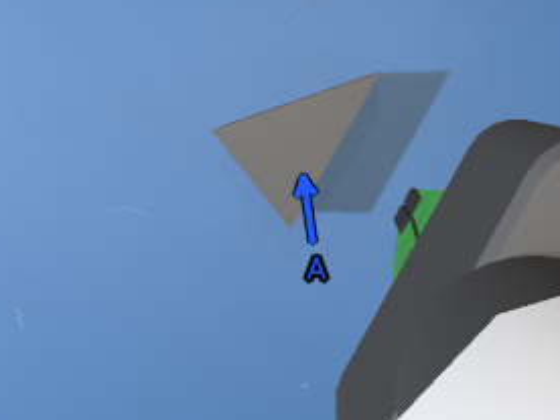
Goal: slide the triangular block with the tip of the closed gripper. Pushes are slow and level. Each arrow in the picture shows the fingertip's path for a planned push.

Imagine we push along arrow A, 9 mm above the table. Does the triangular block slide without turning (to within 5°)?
No
